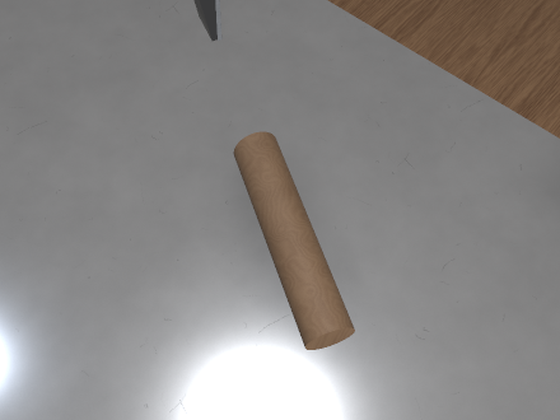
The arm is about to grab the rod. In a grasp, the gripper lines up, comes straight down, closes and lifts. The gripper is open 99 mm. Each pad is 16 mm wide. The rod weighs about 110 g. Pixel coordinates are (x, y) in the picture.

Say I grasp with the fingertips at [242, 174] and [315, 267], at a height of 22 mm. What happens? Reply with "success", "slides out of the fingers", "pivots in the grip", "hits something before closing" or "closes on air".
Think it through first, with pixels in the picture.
Way in: a finger hits the rod at [309, 265].
Answer: hits something before closing
